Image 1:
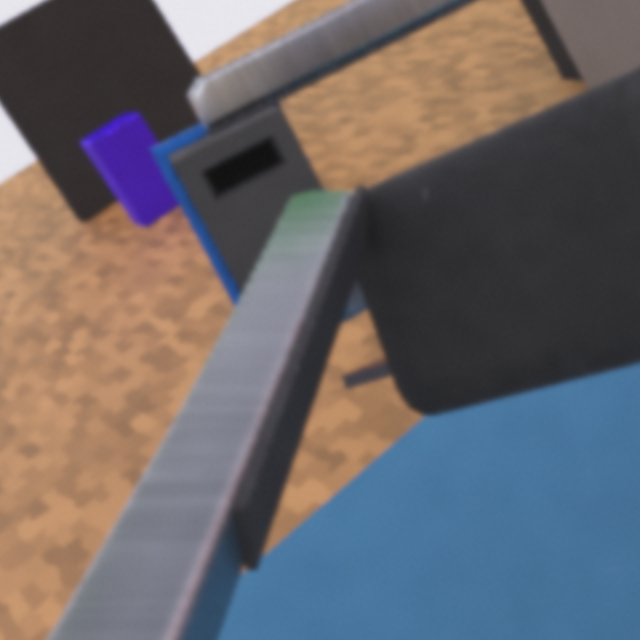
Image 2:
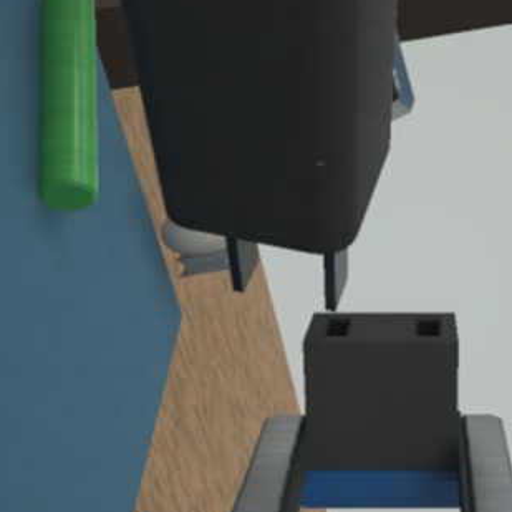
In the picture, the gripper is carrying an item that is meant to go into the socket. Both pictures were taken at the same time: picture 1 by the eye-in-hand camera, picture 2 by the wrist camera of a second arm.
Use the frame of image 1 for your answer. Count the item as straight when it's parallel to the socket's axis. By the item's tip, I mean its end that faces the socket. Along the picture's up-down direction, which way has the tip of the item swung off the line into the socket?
Downward
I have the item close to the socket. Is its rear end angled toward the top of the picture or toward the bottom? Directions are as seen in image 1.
Top
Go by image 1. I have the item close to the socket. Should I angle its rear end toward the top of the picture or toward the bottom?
Bottom
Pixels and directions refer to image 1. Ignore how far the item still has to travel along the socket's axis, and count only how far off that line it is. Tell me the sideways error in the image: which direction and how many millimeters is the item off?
Right, 7.1 mm
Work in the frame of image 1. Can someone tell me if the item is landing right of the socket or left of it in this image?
It's landing right of it.
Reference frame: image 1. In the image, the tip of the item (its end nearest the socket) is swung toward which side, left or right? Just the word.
left
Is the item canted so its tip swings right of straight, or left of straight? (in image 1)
Left
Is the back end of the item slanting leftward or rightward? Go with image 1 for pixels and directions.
It slants rightward.
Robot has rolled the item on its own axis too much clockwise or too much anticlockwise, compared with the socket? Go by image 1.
clockwise
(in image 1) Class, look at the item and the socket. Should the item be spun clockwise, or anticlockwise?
anticlockwise
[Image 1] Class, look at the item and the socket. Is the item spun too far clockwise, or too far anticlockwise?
clockwise
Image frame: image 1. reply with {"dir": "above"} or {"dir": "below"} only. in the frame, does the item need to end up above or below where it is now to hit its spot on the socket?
{"dir": "above"}
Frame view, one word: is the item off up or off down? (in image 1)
down
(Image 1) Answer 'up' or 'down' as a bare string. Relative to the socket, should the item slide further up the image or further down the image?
up
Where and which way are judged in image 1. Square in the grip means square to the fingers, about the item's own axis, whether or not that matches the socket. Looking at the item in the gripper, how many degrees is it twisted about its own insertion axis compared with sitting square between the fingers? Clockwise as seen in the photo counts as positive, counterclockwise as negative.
-30°
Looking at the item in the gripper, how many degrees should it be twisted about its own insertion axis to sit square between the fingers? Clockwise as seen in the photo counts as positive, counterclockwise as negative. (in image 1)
30°
